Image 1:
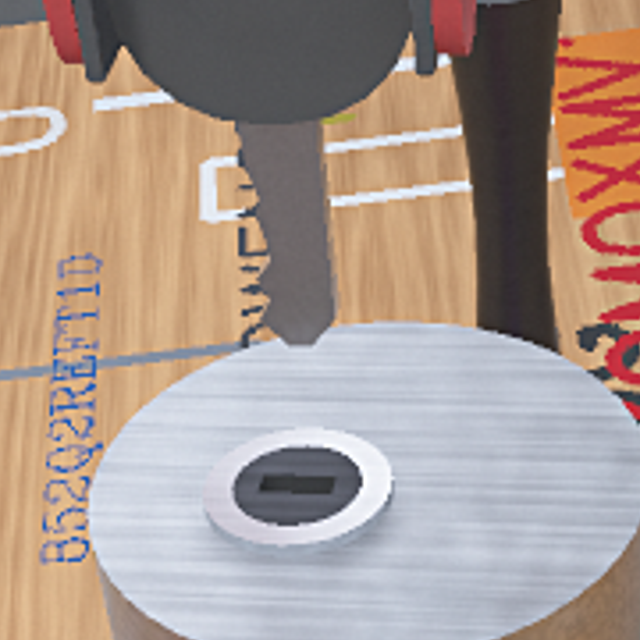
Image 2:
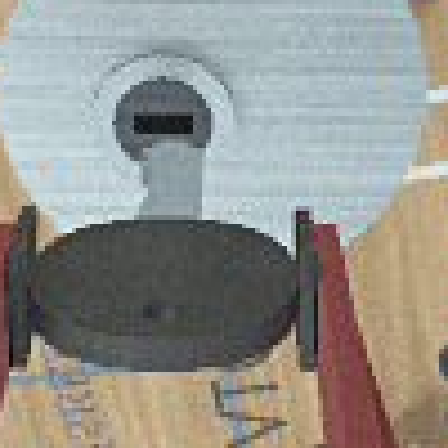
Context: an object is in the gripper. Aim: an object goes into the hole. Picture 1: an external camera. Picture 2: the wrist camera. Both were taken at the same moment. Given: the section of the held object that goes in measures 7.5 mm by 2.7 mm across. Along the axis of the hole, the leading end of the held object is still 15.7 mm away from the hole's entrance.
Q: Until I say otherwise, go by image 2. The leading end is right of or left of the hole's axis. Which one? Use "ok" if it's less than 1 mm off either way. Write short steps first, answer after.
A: Leading end at (172, 151), hole at (163, 123)
Gap along the axis ≈ 15.7 mm
Pushed straight in, it lands at (175, 106)
Its miss has a component of 11.5 px right
Scale that way ≈ 7.49 px/mm
Offset = 11.5 / 7.49 = 1.5 mm
Answer: right
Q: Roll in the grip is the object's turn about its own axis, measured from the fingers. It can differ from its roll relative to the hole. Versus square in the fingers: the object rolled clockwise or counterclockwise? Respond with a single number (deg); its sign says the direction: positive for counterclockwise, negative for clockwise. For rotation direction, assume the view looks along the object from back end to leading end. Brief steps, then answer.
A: Across its leading end, its midline runs from (163, 151) to (182, 151)
Square in the fingers, that would run from (163, 151) to (182, 151)
So it's rolled about 0°
Answer: 0
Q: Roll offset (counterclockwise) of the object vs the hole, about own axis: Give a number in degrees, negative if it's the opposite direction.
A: 1
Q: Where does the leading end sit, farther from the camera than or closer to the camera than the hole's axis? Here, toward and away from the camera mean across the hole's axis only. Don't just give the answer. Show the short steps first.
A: Image 2: leading end at (172, 151), hole at (163, 123)
Image 1: leading end at (302, 338), hole at (297, 484)
Let g be the gap along the axis, d the offset away from image 2's camera, and s the offset to the right in image 2
s ≈ 1.5 mm
In image 2 it looks 3.3 mm out along the axis: 0.37 g + 0.93 d - 0.01 s = 3.3
In image 1 it looks 13.9 mm out along the axis: 0.8 g - 0.57 d - 0.19 s = 13.9
Solving: g = 15.8 mm, d = -2.7 mm
Answer: closer
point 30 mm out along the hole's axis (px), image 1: (264, 220)
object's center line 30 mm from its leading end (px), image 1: (268, 40)
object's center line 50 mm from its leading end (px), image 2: (159, 354)
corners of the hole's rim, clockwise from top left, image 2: (134, 112), (192, 114), (191, 134), (134, 133)
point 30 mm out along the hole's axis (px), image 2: (155, 220)
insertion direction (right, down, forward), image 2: [0.00, -0.20, 0.98]
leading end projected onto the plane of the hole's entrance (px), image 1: (317, 469)
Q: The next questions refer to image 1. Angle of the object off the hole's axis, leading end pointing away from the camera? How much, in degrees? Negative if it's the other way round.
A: 0
